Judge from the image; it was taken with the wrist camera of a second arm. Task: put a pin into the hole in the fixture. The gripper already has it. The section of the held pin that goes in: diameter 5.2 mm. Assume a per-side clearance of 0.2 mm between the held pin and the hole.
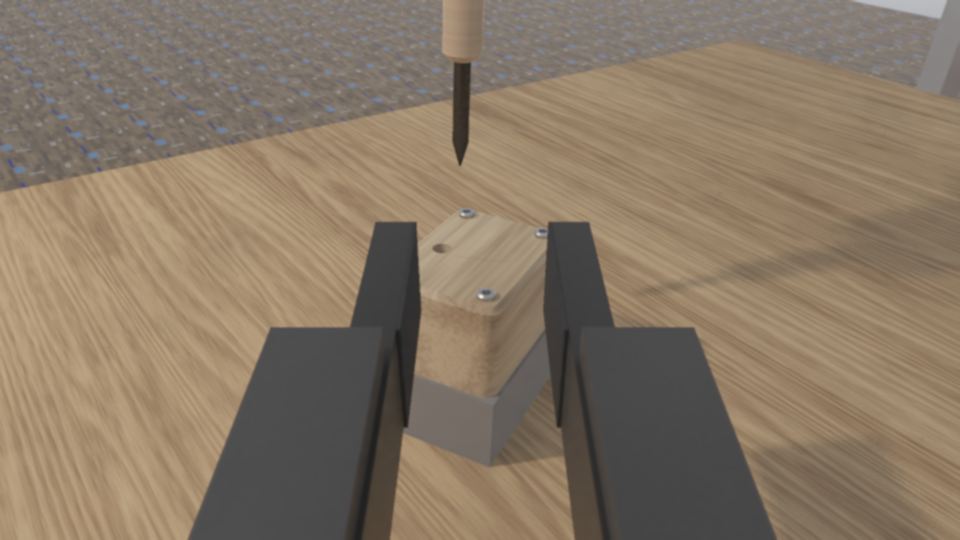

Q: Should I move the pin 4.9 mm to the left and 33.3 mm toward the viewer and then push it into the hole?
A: Yes. It's already straight, so go ahead.
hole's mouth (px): (441, 248)
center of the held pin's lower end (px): (460, 165)
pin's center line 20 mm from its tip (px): (461, 103)
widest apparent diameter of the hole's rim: 20 px
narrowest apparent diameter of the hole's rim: 10 px
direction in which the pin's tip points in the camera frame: [-0.04, 0.85, 0.52]
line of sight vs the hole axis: 60 degrees
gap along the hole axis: 10.8 mm
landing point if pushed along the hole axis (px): (459, 196)
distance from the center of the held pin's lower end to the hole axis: 33.6 mm
